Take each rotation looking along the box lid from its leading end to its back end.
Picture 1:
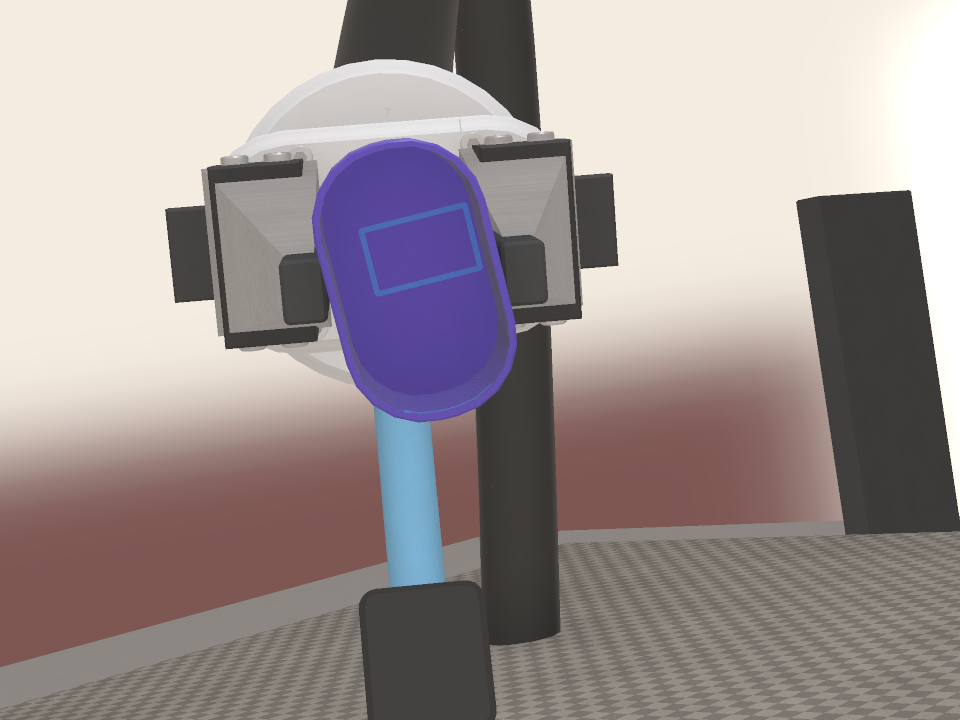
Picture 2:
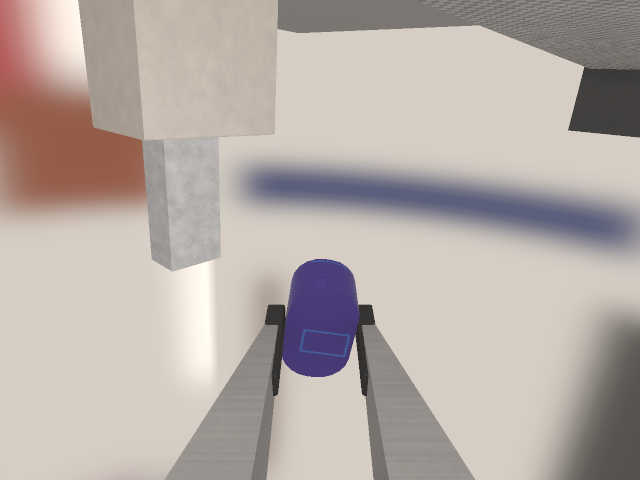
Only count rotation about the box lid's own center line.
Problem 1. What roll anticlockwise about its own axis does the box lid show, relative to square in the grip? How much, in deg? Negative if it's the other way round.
10
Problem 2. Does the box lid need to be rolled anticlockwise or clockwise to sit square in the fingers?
Clockwise
